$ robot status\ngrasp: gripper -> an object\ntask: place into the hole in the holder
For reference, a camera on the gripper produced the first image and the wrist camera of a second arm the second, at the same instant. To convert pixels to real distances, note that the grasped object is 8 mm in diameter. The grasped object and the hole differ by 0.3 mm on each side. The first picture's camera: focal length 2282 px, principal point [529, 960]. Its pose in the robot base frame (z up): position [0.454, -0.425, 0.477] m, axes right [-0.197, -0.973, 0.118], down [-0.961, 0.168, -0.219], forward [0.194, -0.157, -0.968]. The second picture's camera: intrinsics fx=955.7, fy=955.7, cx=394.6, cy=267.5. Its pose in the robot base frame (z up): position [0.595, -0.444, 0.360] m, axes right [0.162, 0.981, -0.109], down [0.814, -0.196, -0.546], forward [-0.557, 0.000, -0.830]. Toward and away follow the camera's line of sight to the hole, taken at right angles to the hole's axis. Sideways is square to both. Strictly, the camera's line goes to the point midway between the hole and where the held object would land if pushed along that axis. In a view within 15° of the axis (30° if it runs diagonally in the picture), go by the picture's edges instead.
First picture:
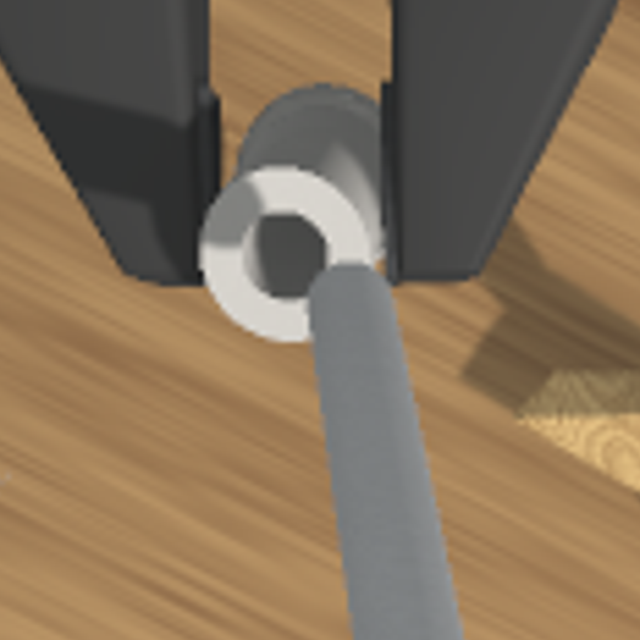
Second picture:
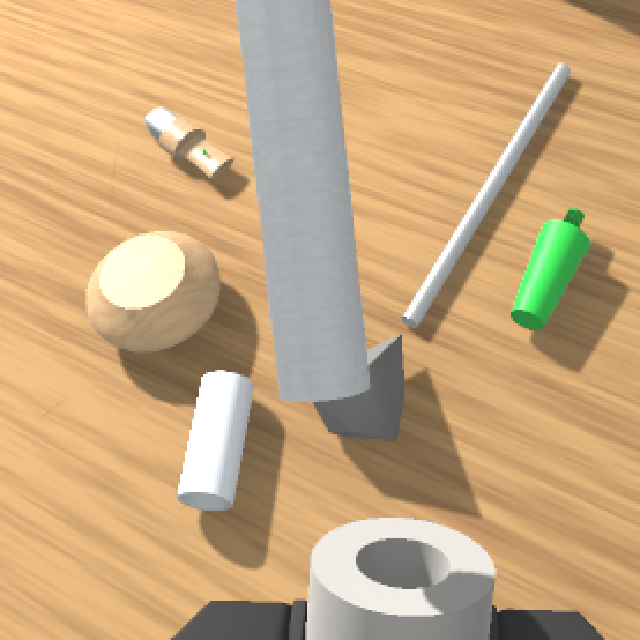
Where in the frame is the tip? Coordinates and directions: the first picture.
[349, 303]

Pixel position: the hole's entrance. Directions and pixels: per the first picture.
[285, 256]

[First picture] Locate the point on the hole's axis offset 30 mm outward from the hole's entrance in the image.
[237, 344]

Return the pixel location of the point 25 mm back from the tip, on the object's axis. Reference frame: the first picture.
[371, 428]

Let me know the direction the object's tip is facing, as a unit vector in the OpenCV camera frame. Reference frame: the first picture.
[-0.13, -0.64, 0.76]

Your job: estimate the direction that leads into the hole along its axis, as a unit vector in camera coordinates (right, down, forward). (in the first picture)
[0.05, -0.52, 0.85]

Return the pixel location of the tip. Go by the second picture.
[325, 391]

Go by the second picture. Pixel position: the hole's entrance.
[403, 562]

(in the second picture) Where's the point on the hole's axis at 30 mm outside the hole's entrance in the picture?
[431, 238]

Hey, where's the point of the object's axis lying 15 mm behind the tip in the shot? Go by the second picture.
[306, 219]

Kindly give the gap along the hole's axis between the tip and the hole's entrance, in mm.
15.6

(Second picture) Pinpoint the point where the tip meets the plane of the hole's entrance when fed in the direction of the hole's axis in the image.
[314, 553]

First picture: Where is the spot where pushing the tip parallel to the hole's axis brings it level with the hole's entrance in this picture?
[367, 259]

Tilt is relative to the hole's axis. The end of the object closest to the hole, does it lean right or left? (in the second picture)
It leans right.

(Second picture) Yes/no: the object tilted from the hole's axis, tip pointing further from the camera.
No

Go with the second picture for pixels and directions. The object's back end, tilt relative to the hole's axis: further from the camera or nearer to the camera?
Further

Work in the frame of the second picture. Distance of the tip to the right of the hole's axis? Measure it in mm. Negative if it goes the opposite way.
-8.1

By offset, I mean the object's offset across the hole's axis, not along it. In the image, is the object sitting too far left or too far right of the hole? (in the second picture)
Left

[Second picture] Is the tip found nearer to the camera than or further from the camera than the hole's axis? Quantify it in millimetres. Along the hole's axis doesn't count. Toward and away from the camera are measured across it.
0.4 mm further
